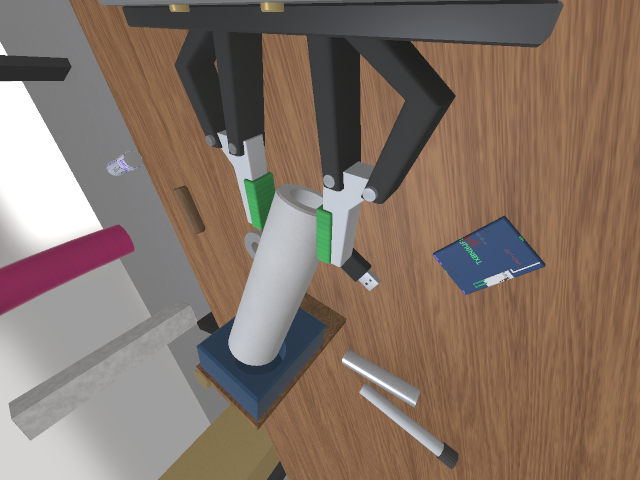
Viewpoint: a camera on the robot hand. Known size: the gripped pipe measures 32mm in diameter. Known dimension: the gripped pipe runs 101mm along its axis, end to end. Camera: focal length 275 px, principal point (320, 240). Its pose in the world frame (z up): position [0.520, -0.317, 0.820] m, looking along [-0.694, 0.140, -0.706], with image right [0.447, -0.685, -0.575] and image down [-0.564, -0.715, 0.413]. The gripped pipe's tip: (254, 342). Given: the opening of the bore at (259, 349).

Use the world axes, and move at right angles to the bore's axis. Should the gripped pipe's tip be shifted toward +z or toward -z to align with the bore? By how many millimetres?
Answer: 4.3 mm -z
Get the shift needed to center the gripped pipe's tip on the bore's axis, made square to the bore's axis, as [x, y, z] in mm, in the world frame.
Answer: [0.0, 0.0, -4.3]
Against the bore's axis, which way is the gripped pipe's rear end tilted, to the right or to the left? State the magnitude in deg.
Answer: 14° right
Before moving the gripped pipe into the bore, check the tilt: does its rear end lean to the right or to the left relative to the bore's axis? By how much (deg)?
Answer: 14° right
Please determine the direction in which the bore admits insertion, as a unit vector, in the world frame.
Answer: [-0.92, -0.40, 0.00]
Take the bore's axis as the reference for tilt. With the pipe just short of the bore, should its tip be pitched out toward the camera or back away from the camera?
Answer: Back away from the camera
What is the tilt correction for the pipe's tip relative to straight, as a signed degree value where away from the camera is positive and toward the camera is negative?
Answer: +5°
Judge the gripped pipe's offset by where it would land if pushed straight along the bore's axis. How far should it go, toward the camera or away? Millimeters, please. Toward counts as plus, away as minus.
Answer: -3.0 mm
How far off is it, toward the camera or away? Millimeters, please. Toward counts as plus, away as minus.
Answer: +3.0 mm
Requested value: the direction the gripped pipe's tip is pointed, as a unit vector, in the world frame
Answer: [-0.93, -0.28, 0.23]
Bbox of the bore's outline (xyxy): [232, 326, 285, 374]
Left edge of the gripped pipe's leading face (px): (228, 340)
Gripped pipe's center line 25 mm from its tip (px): (265, 314)
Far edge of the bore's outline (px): (259, 327)
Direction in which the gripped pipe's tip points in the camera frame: [-0.36, 0.82, 0.44]
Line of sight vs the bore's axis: 32°
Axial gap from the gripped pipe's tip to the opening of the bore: 12.5 mm
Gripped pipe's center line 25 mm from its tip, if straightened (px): (254, 316)
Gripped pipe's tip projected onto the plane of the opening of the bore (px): (254, 353)
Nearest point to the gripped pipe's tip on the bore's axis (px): (259, 337)
